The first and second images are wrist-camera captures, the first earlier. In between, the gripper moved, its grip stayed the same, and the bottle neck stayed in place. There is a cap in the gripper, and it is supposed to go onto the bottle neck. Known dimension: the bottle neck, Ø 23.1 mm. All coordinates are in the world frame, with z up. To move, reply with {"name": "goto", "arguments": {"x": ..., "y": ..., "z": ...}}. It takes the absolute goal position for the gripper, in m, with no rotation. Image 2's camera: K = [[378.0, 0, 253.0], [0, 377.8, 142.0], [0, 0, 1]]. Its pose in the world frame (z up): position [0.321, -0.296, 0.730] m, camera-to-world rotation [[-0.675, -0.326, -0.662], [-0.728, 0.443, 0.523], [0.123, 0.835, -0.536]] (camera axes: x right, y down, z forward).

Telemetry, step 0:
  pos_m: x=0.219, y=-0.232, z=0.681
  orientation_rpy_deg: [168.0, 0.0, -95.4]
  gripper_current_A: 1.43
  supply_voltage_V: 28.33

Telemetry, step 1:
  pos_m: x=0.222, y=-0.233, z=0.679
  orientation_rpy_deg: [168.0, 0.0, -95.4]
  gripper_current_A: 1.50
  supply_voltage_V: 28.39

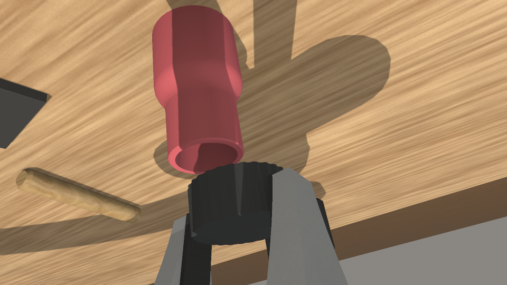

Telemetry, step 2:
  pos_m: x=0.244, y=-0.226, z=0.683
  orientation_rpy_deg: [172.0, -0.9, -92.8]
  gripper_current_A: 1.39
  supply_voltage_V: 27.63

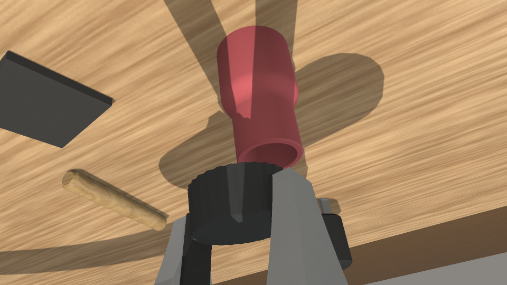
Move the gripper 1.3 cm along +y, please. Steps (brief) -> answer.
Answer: Now at x=0.244, y=-0.226, z=0.683
Move by x=0.000, y=0.013, z=0.000
x: 0.244 + 0.000 = 0.244
y: -0.226 + 0.013 = -0.213
z: 0.683 + 0.000 = 0.683
Answer: {"name": "goto", "arguments": {"x": 0.244, "y": -0.213, "z": 0.683}}
